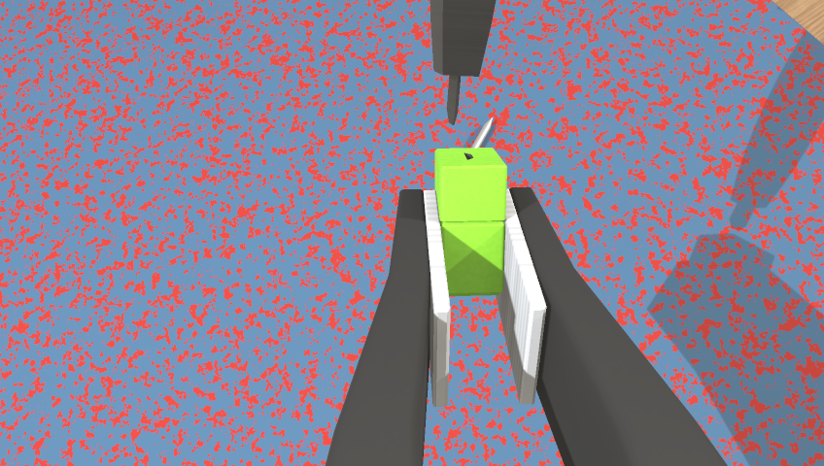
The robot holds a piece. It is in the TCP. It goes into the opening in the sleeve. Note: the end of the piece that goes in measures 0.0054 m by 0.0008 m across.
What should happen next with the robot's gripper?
Swing the piece's tail end 4° left, pivoting on its leading end. Turn it 11° clockwise, as seen from its tail end. Move the piece 3.1 mm right and 1.2 mm to the far side. Then slide it straight in.
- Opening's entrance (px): x=469, y=156
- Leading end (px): x=451, y=123
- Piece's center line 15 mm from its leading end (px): x=459, y=34
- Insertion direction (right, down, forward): [0.01, 0.95, 0.31]
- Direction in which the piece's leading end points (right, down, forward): [-0.06, 0.94, 0.34]
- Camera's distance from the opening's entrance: 12.1 cm
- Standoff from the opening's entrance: 6.0 mm
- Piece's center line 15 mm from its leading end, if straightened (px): x=452, y=34
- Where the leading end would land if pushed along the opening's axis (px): x=451, y=157
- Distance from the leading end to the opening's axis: 3.3 mm
